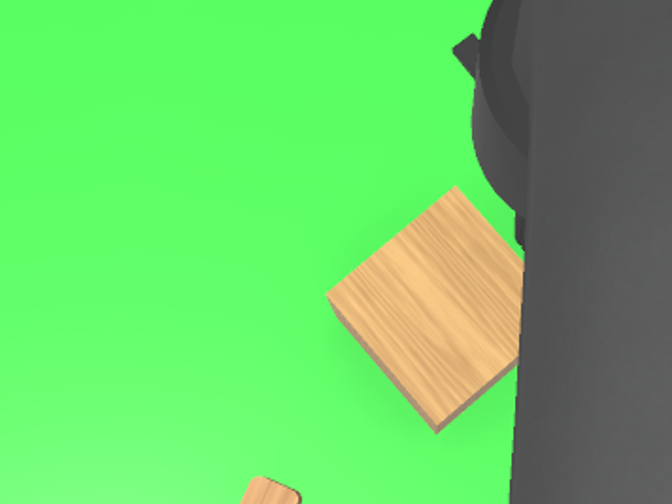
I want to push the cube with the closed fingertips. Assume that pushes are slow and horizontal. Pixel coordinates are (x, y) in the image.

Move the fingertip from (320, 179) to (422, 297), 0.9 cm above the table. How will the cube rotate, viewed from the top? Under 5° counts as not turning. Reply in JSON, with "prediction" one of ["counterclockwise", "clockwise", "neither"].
{"prediction": "neither"}
